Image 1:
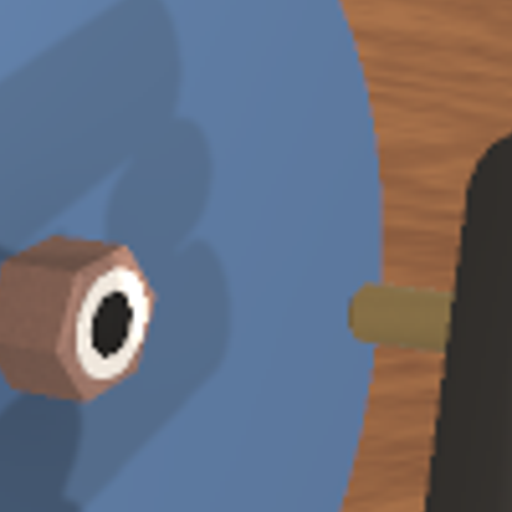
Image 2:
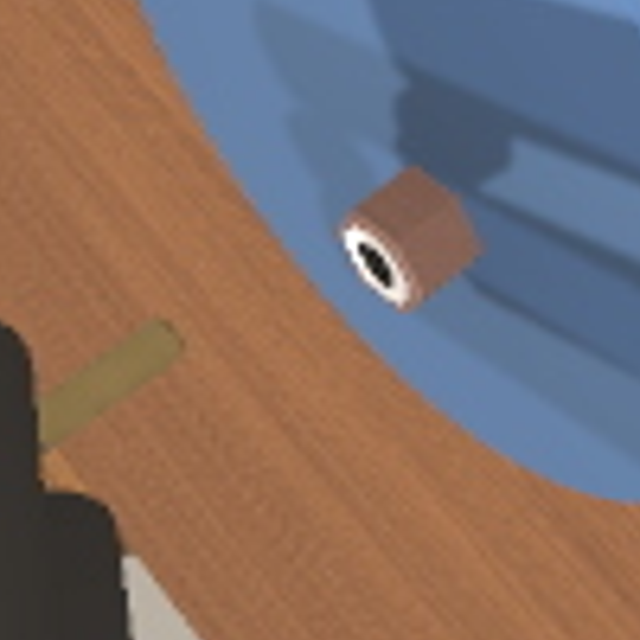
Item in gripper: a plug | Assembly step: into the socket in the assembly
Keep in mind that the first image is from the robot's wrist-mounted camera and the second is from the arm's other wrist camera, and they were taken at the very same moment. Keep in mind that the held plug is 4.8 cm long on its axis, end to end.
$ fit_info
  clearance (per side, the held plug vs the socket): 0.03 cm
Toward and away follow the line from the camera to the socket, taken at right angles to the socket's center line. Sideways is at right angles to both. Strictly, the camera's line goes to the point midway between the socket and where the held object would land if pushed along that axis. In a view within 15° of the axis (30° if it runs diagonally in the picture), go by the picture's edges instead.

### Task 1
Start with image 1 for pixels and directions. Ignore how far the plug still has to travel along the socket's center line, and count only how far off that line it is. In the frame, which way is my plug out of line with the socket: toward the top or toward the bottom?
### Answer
top

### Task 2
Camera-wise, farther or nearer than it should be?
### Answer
Farther

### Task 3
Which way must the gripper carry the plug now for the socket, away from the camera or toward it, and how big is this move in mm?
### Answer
Toward the camera, 6 mm.

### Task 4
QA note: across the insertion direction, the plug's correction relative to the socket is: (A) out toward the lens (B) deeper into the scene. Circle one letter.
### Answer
A
